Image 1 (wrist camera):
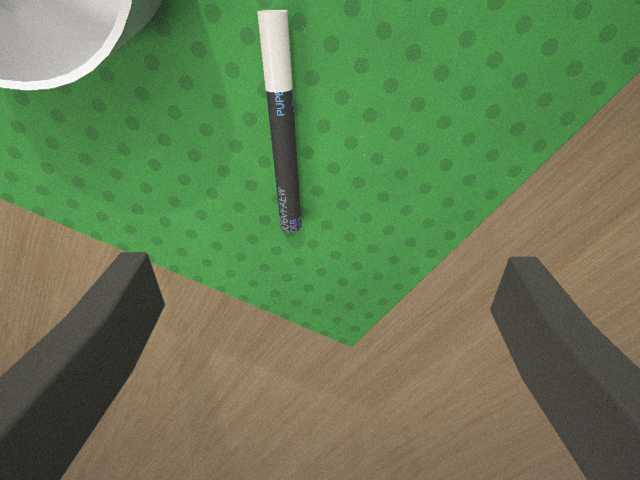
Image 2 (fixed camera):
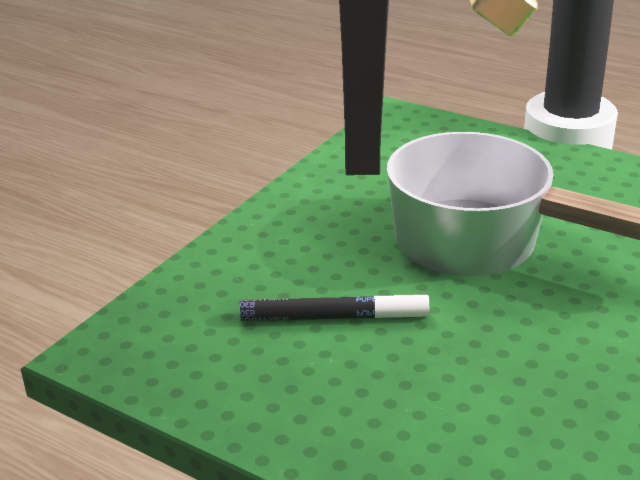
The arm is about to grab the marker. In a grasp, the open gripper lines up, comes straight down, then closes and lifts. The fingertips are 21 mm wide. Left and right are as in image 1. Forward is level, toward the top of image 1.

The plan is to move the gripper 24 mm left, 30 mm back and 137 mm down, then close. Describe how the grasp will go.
The fingers miss it, and close on air.

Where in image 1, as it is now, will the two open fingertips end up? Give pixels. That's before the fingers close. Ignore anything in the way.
(212, 166) and (365, 167)

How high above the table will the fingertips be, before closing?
30 mm

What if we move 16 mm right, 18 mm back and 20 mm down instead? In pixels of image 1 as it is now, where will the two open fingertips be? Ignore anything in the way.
(235, 282) and (509, 286)

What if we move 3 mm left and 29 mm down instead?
(180, 224) and (460, 227)

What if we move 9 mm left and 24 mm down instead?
(156, 231) and (444, 235)

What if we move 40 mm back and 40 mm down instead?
(215, 288) and (438, 291)

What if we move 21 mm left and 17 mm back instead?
(104, 320) and (414, 325)

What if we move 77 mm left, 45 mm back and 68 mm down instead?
(77, 254) and (267, 256)

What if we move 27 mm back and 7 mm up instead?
(171, 360) and (481, 366)
